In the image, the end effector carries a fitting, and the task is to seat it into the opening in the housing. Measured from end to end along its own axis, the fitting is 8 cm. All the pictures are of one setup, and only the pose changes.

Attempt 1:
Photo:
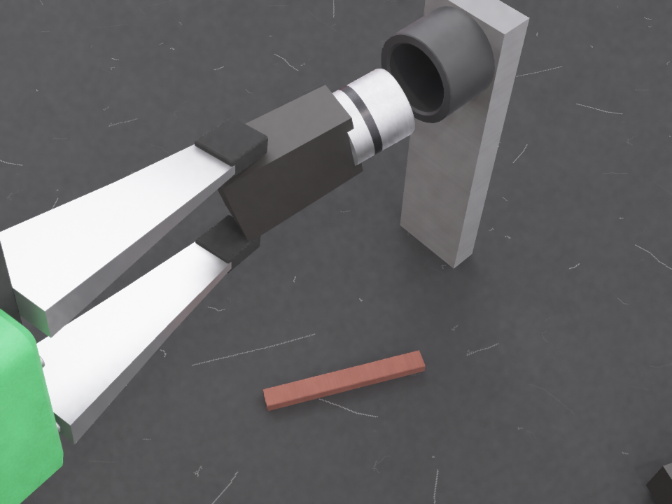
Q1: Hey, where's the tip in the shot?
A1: [396, 100]

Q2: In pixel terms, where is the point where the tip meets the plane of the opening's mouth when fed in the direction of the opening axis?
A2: [419, 85]

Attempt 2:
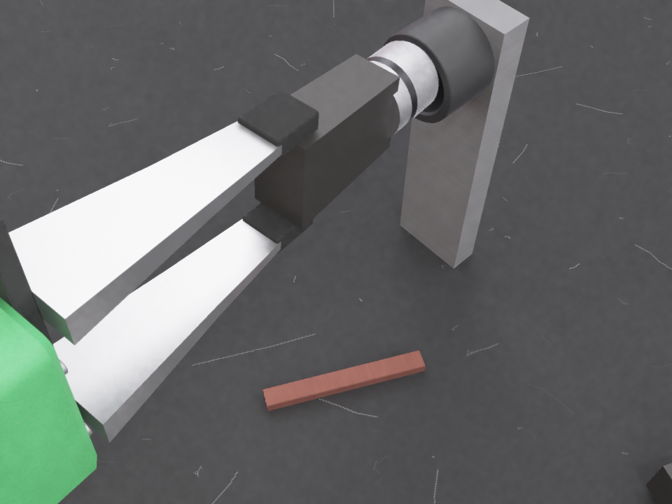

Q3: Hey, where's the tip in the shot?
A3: [409, 73]

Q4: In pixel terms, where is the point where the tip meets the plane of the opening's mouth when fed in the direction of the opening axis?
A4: [415, 69]

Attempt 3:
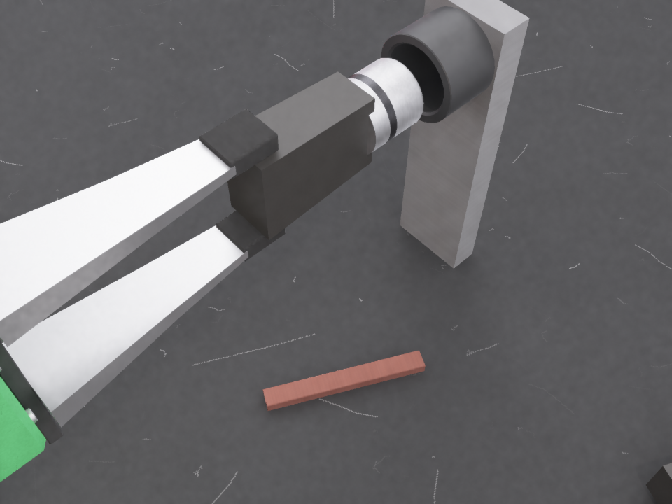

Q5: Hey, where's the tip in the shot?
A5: [398, 90]

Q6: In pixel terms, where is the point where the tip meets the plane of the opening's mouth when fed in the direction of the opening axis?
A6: [414, 79]

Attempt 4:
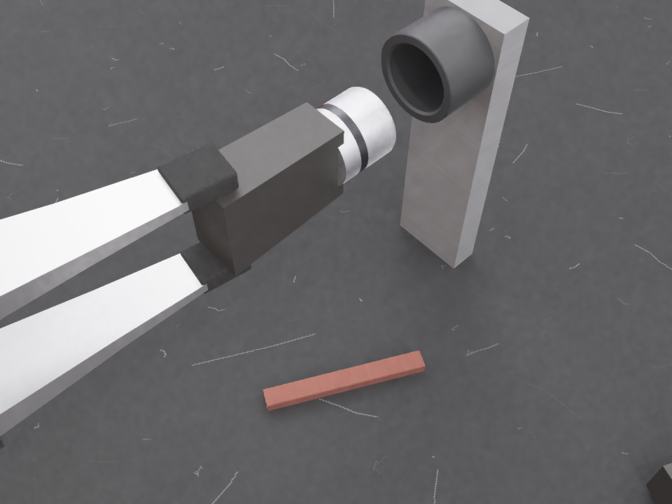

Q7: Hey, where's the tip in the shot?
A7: [370, 119]

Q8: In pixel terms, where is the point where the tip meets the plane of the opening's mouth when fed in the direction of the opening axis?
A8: [421, 86]

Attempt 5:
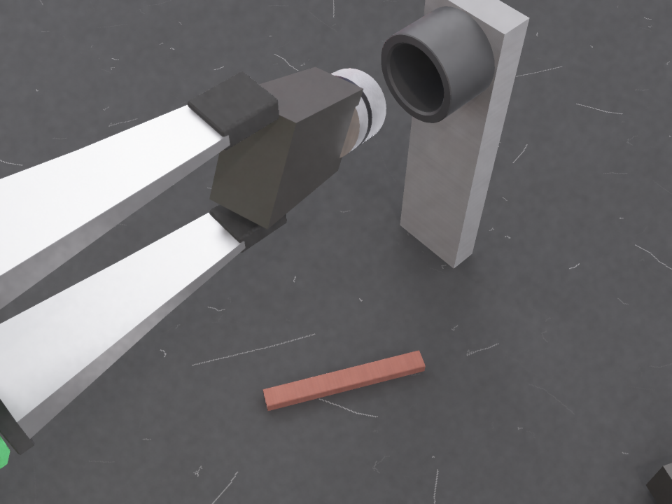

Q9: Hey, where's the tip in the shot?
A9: [353, 104]

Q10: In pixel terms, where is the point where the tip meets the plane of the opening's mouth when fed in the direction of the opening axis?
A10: [403, 72]

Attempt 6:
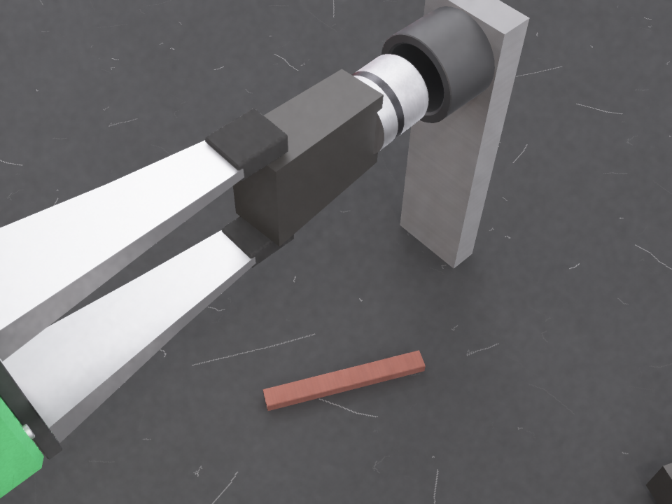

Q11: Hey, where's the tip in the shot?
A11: [400, 87]

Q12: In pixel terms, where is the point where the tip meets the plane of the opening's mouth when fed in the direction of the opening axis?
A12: [423, 72]

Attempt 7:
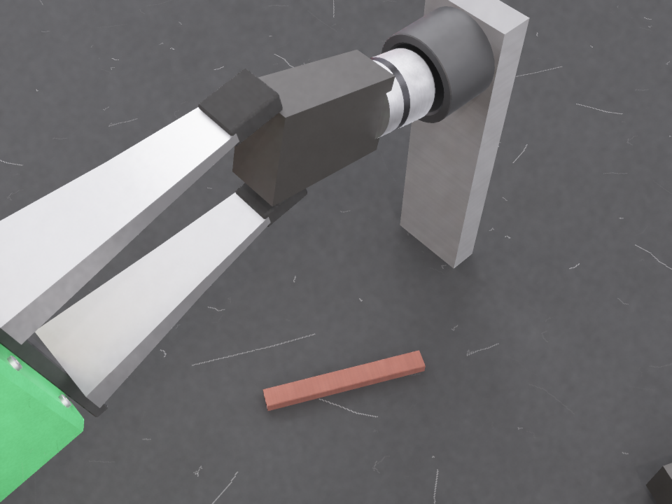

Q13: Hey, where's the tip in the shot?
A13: [408, 83]

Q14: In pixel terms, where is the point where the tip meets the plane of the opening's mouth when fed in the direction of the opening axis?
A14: [417, 78]

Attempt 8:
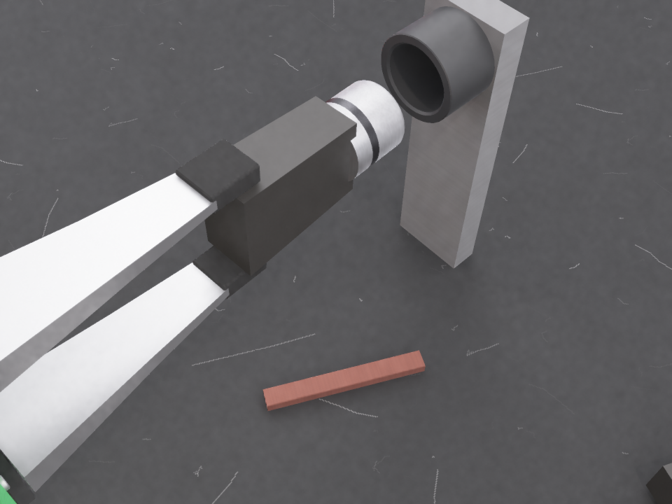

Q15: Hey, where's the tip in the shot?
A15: [377, 113]

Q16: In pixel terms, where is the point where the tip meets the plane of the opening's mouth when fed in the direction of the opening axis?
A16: [425, 81]
